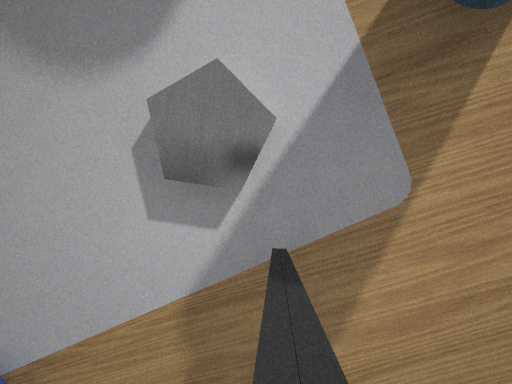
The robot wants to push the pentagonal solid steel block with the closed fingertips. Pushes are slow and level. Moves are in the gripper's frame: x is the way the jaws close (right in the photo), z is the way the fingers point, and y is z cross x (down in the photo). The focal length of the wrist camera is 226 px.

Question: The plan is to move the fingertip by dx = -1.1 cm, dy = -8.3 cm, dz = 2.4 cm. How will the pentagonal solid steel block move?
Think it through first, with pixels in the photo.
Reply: The push goes from (278, 258) to (258, 90).
In the photo, it goes mostly up.
The center of mass is at (211, 131).
The push's line passes right of the center of mass.
Pushing up, right of the center of mass, turns it counterclockwise.
Answer: It slides, and turns counterclockwise by about 25° (seen from above).
